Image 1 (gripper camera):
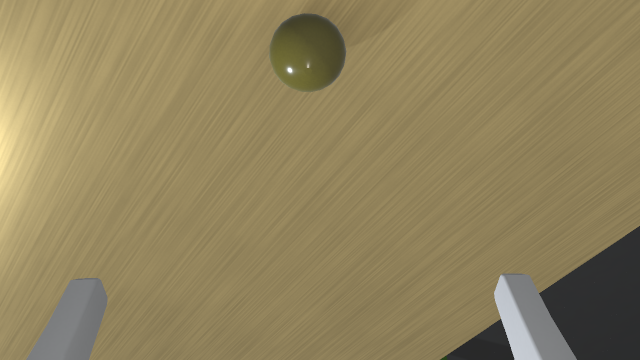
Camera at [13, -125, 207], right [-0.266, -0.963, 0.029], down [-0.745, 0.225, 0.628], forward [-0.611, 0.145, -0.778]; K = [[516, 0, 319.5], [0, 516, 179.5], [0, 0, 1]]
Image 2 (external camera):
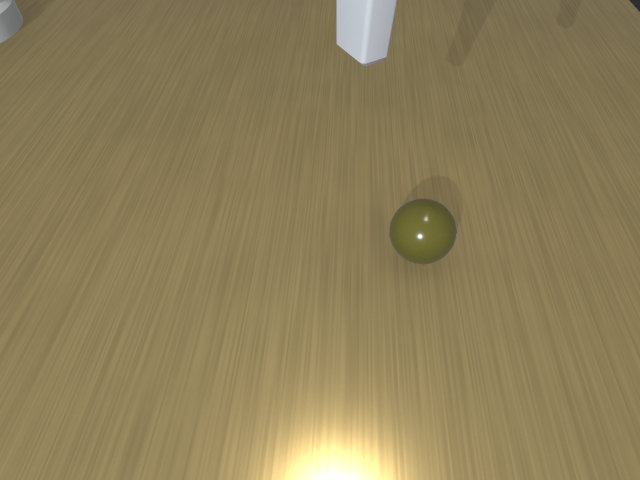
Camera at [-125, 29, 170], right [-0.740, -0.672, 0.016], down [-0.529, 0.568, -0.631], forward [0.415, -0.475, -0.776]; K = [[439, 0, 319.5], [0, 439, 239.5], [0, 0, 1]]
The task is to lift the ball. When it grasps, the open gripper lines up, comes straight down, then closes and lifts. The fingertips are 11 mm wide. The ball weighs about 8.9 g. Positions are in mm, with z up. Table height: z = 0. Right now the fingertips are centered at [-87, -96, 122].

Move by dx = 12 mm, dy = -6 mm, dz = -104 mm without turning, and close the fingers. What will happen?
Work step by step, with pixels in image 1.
Open fingertips: [180, 57] and [433, 58]
Their height above the table: 18 mm
Way in: clear.
The fingers overlap it by 13 mm from their tips.
Width at the pads: 29 mm
Once gripped, the pads press on it about 10° from head-on.
Weight: about 8.9 g
Center of mass: [307, 53], 1 mm horizontally from the middle of where it's gripped
The pads can hold that.
Answer: It's held firmly, and lifts cleanly.
